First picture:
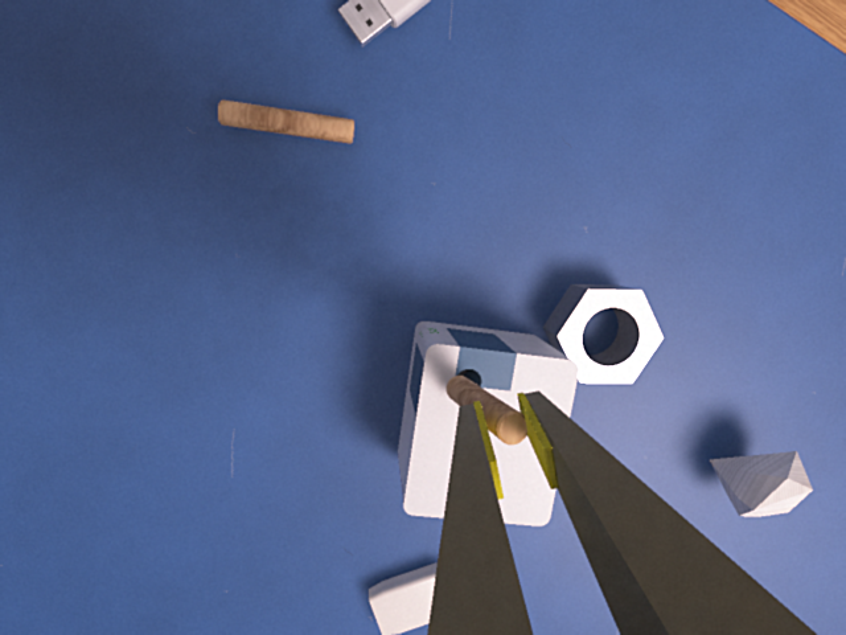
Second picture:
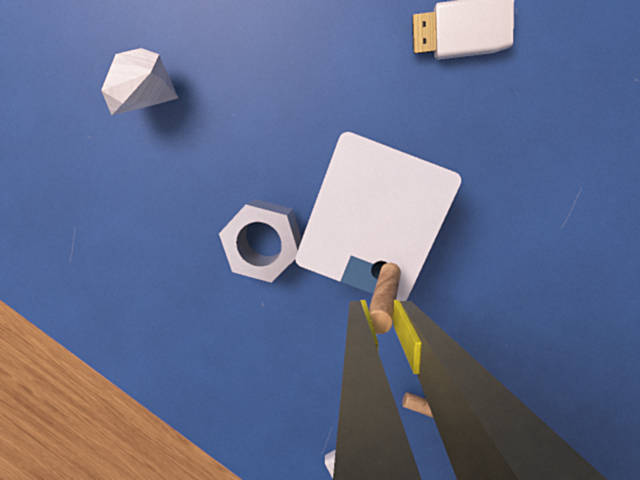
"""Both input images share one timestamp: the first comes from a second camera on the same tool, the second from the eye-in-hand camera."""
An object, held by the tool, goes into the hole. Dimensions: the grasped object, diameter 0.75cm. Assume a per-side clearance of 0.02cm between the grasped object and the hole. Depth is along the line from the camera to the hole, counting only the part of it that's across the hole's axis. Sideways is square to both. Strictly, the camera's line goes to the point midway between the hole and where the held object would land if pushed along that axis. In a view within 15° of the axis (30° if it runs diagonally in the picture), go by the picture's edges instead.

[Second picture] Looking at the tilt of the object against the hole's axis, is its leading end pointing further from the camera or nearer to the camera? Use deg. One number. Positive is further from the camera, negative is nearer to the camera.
-0.8
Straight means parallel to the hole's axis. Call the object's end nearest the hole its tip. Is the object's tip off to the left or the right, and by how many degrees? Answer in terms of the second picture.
The right, 8.7°
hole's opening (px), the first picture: [468, 381]
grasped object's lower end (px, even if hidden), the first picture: [458, 388]
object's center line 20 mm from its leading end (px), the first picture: [480, 404]
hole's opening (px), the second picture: [381, 270]
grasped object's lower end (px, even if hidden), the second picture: [390, 271]
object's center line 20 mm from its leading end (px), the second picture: [385, 292]
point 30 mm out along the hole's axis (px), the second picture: [385, 300]
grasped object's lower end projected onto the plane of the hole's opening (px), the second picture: [390, 269]
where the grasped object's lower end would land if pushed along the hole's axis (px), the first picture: [456, 385]
